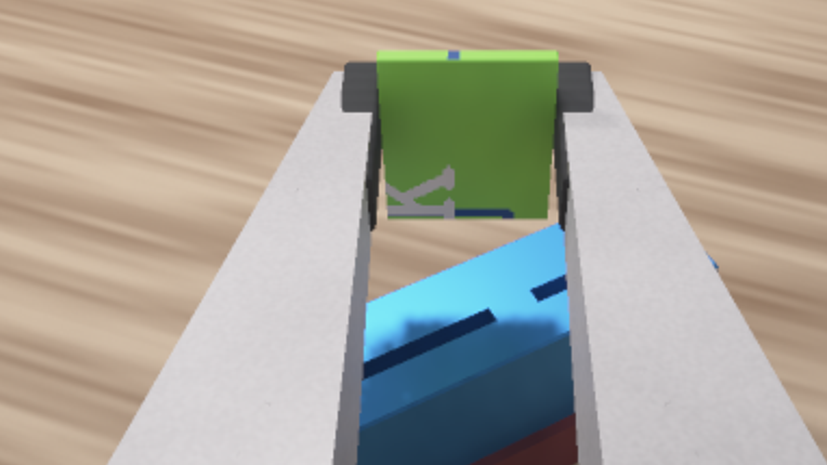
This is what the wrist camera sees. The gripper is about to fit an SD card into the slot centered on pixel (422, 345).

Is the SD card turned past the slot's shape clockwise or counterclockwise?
clockwise
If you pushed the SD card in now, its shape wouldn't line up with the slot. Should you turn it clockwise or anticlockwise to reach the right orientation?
Turn it anticlockwise.
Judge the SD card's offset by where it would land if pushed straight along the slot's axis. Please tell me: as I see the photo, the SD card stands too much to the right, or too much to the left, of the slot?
Too much to the right
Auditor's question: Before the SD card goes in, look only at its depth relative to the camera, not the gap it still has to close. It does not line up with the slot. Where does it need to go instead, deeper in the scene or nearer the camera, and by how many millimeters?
Nearer the camera, 12.2 mm
